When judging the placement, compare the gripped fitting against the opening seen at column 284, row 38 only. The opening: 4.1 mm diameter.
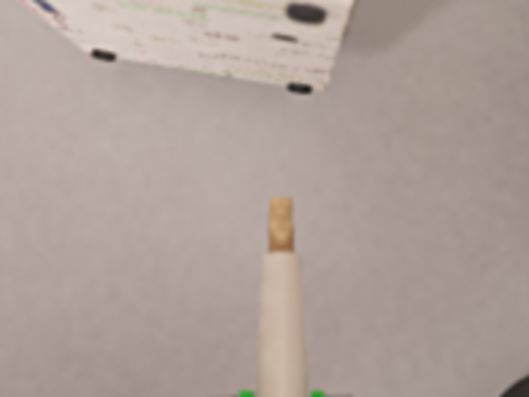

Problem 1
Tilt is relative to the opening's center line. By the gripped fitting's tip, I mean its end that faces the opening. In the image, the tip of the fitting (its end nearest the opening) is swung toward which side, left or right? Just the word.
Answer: left
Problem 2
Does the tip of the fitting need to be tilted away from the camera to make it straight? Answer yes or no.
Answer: no
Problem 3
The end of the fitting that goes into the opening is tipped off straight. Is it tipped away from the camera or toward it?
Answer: away
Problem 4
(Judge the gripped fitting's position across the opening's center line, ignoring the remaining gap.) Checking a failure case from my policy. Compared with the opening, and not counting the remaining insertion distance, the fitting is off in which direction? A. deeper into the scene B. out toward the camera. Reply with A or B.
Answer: A
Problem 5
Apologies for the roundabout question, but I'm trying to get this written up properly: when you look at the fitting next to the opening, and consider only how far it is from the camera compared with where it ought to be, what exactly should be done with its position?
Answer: Move it closer to the camera
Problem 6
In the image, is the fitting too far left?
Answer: No
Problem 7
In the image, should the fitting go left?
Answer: Yes
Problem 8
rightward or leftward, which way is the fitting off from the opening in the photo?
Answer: rightward
